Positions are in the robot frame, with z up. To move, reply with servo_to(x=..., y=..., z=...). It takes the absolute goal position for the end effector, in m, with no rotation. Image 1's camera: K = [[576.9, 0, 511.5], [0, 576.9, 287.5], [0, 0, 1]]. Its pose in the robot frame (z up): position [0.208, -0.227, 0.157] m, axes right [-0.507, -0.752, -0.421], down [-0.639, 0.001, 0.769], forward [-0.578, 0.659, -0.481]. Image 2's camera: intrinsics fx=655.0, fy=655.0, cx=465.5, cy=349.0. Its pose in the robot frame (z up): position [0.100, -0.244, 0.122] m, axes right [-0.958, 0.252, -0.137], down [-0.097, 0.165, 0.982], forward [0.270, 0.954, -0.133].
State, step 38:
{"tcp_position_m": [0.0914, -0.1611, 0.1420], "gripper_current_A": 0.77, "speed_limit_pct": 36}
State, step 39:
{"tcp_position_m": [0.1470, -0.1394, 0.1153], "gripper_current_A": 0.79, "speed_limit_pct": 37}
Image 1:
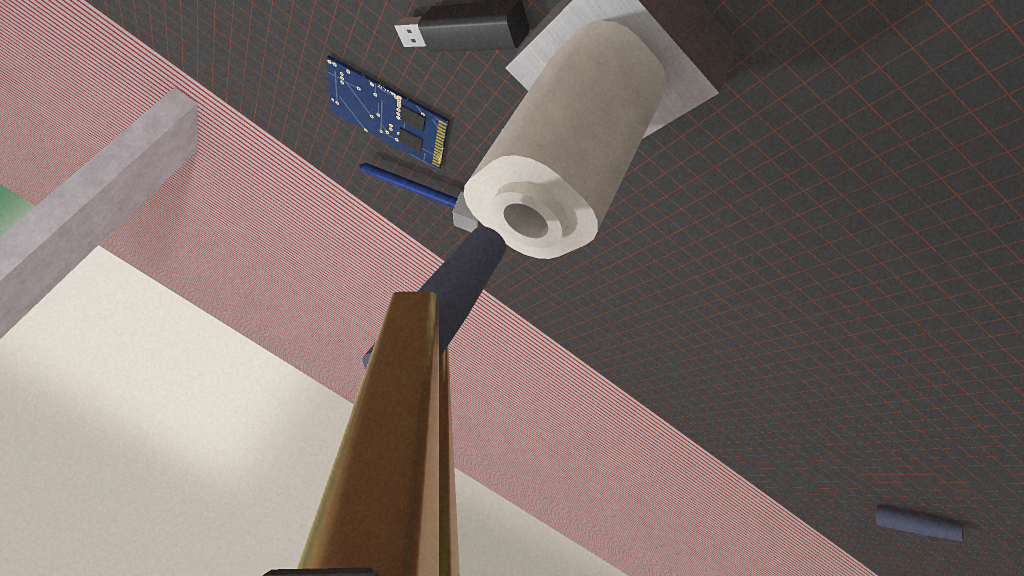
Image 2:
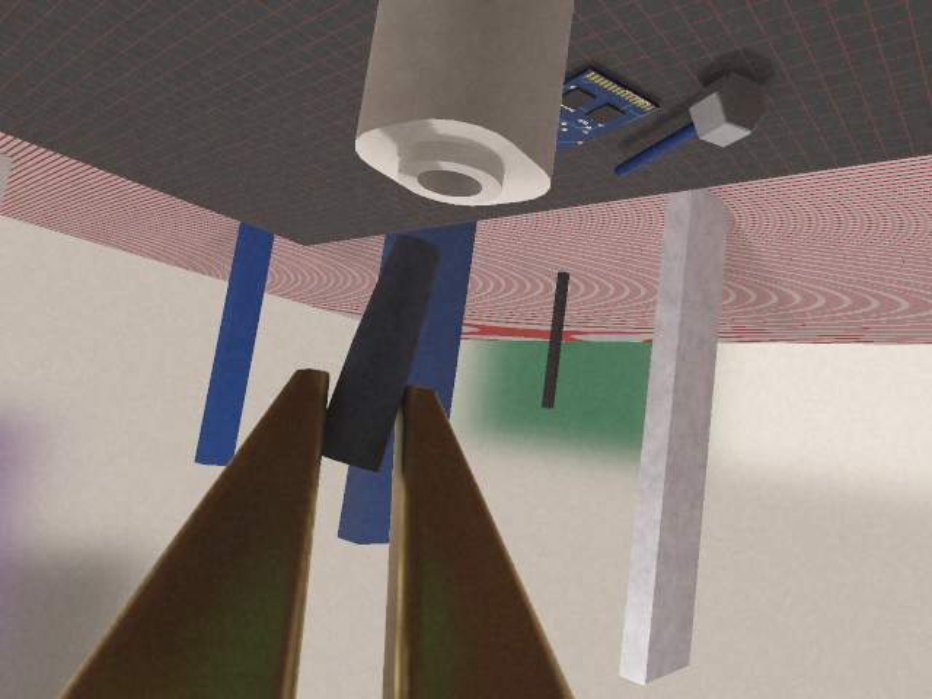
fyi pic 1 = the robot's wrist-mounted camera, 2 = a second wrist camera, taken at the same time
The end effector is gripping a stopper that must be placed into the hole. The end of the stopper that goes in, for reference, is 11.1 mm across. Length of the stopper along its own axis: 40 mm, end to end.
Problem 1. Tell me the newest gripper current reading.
0.79 A

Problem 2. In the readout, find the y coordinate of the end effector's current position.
-0.1394 m

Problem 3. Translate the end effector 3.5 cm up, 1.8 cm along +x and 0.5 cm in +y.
servo_to(x=0.1650, y=-0.1344, z=0.1503)

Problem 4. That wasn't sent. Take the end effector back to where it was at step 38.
servo_to(x=0.0914, y=-0.1611, z=0.1420)
